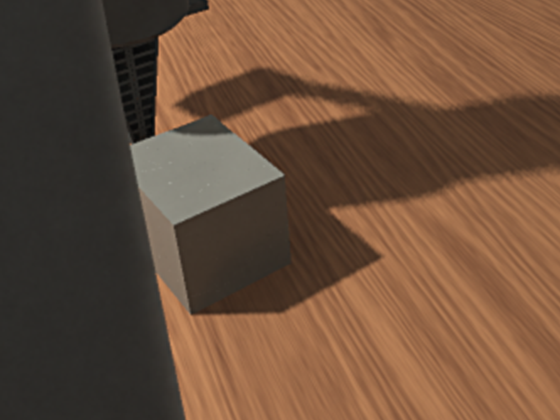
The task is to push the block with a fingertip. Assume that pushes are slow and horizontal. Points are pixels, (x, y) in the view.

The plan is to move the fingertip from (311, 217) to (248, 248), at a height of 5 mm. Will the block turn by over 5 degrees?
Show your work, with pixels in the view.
In the view, it goes mostly left.
The center of mass is at (201, 209). Projected to the push's height, it's at (207, 244).
The push's line passes below the center of mass.
Pushing left, below the center of mass, turns it clockwise.
Answer: Yes.
